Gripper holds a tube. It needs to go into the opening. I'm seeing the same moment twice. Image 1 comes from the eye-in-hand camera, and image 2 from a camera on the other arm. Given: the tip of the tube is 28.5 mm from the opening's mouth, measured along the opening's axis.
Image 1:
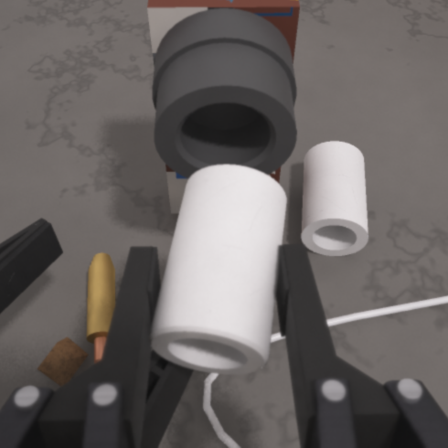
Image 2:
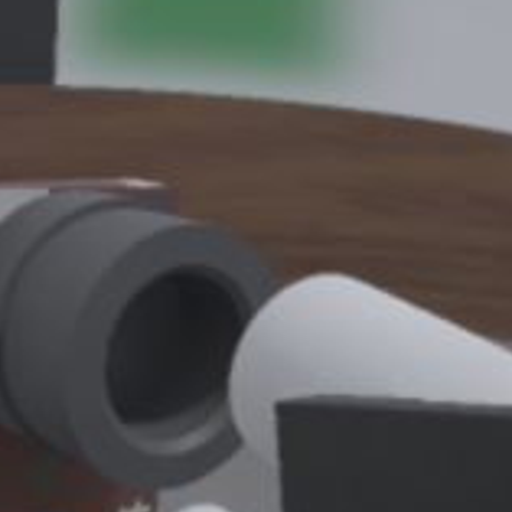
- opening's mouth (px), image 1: (225, 140)
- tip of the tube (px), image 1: (235, 196)
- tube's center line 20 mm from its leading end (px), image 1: (225, 255)
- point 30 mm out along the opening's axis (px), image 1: (227, 211)
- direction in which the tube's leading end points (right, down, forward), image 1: [0.15, -0.79, 0.59]
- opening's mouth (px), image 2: (184, 361)
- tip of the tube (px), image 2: (315, 371)
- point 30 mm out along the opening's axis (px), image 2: (306, 411)
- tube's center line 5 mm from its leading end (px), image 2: (334, 383)
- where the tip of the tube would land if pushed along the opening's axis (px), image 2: (198, 328)
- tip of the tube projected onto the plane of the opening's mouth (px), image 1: (233, 128)
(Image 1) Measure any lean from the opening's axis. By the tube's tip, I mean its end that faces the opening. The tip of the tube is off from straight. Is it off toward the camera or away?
toward
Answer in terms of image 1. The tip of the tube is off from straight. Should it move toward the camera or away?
away
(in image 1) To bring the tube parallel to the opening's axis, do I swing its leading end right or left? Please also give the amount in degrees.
left, 10 degrees
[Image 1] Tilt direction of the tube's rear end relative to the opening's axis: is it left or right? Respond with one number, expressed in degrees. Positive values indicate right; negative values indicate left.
-10
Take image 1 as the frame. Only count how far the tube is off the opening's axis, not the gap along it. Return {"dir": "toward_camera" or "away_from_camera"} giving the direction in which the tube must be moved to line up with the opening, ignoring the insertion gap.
{"dir": "away_from_camera"}
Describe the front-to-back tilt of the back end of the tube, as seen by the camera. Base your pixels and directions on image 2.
Leaning toward the camera
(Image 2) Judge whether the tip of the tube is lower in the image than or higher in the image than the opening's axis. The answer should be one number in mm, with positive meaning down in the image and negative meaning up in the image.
-6
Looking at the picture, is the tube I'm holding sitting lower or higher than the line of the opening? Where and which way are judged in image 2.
higher
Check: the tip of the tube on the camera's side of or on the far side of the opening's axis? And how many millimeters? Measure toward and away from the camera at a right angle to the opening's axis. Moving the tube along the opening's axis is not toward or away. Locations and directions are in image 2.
0 mm
